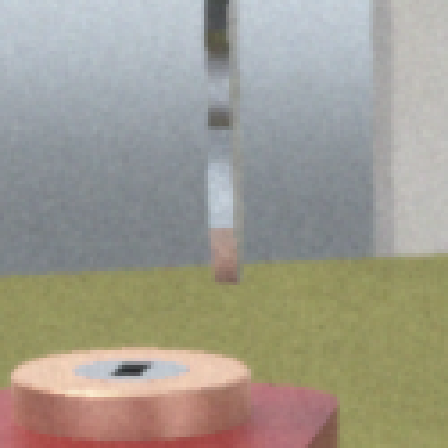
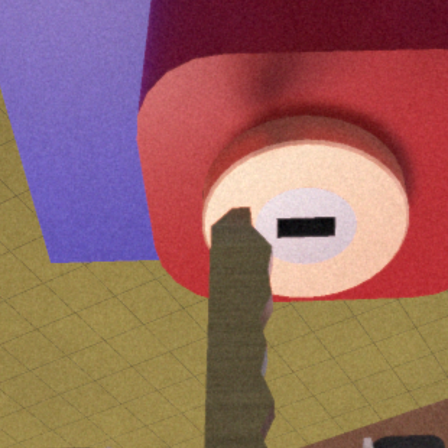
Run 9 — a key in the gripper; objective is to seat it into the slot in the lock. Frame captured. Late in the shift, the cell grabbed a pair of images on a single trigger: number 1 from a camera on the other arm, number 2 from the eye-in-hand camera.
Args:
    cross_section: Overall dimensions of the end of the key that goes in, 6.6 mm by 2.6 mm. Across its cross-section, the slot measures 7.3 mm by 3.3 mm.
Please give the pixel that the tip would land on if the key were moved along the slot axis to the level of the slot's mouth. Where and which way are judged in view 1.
[230, 359]

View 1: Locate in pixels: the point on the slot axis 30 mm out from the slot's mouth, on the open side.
[119, 83]

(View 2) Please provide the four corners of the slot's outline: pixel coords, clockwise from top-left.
[276, 217], [335, 216], [335, 236], [277, 237]

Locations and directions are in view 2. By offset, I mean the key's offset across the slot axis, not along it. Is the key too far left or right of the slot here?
left

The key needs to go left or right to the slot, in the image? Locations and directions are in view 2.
Right

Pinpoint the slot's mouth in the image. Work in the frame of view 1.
[131, 370]

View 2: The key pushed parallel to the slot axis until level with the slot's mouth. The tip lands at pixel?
[241, 167]

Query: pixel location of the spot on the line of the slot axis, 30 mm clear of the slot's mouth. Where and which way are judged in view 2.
[319, 422]

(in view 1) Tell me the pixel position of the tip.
[227, 282]

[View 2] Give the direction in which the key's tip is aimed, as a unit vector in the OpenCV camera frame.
[-0.05, -0.76, 0.64]

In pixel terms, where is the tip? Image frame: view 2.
[242, 215]

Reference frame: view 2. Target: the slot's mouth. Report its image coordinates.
[306, 227]

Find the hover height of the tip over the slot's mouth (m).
0.0084 m

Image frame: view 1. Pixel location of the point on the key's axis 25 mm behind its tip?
[221, 45]

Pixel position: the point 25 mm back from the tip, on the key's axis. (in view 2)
[242, 394]

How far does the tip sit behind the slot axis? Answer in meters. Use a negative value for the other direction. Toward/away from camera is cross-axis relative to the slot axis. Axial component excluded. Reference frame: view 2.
-0.0095
